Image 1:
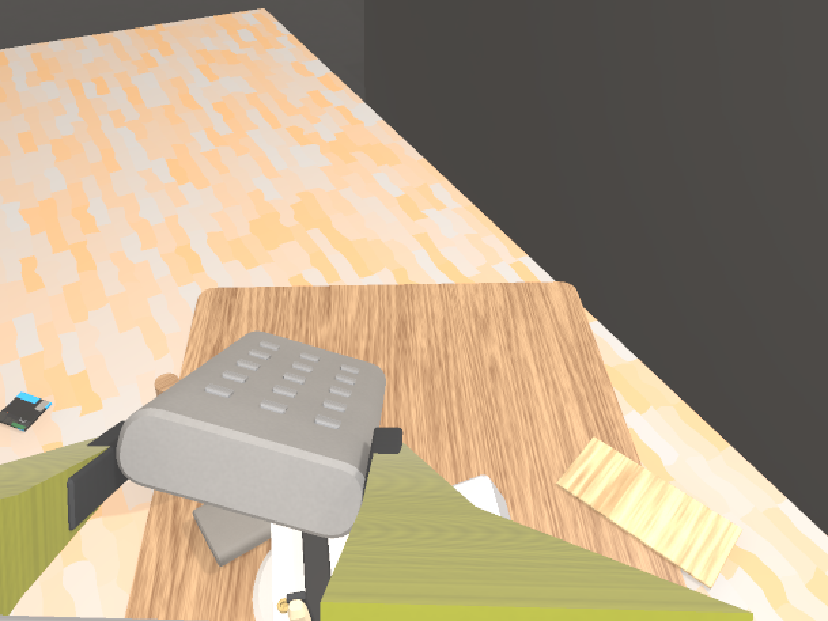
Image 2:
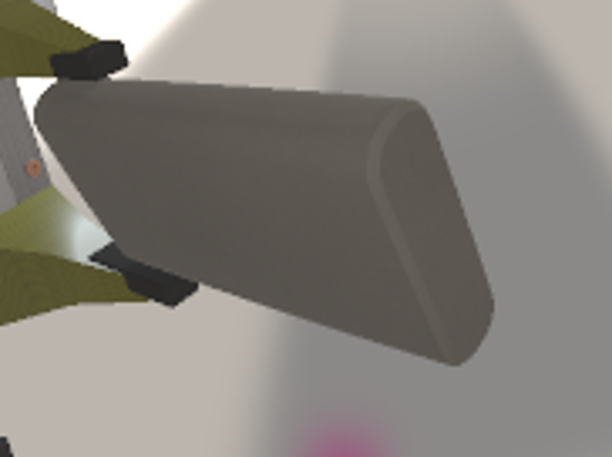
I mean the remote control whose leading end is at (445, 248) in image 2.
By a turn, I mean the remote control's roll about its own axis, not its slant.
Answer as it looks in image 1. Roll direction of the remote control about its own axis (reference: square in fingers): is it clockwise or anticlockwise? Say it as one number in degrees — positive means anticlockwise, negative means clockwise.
-15
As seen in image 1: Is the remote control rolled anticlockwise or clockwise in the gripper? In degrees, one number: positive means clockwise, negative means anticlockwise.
15
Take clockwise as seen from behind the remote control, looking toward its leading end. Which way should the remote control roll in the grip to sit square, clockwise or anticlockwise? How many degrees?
Anticlockwise, 15°
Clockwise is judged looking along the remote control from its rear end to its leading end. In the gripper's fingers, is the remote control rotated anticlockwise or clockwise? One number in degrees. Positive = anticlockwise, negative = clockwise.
-15
